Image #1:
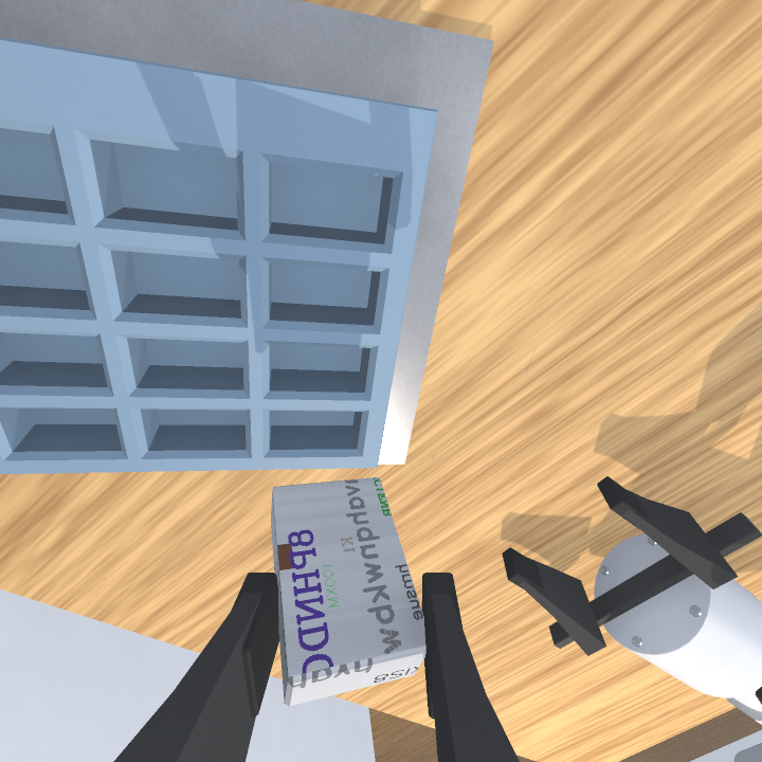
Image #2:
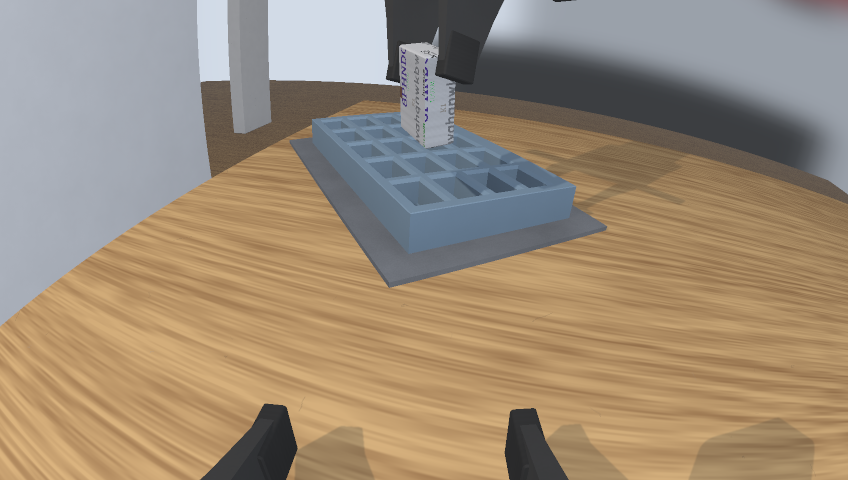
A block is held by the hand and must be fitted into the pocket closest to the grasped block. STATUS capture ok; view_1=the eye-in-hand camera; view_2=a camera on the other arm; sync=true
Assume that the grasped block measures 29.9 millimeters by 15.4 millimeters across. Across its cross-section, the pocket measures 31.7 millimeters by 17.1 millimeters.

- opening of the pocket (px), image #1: (315, 434)
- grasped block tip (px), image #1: (324, 496)
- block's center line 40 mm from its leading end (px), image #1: (353, 647)
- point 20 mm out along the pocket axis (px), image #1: (318, 474)
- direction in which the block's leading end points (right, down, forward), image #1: [-0.25, -0.63, 0.74]
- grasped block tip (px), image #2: (426, 135)
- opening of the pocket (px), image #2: (418, 189)
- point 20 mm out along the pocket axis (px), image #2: (420, 155)
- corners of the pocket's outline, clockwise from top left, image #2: (392, 181), (419, 178), (446, 199), (417, 203)
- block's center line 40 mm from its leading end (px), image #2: (426, 60)
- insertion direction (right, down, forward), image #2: [-0.06, 0.86, 0.50]
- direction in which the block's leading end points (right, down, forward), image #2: [0.00, 0.78, 0.63]
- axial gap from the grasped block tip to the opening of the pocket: 30.9 mm
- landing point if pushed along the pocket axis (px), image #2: (422, 190)
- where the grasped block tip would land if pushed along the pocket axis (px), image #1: (319, 430)
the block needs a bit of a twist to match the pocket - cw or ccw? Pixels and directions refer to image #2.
ccw
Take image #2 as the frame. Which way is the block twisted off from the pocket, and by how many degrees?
Clockwise, 2°
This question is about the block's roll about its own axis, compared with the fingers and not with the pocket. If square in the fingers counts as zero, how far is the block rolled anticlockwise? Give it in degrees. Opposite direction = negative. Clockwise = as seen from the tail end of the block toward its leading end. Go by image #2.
-13
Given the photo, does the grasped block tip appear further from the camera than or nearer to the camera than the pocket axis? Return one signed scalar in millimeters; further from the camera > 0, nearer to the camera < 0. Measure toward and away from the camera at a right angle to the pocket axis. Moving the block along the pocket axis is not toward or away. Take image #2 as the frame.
-0.3
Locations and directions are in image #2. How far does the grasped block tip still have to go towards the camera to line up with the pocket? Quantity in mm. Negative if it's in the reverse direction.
-0.3
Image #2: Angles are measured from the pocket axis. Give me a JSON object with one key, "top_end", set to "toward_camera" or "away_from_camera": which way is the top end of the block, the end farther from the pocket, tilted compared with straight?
{"top_end": "toward_camera"}
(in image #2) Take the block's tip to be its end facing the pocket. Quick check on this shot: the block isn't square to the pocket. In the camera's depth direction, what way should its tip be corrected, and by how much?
Toward the camera, 9°
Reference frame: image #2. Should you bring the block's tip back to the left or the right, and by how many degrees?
The left, 3°
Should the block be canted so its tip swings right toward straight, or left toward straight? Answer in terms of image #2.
Left
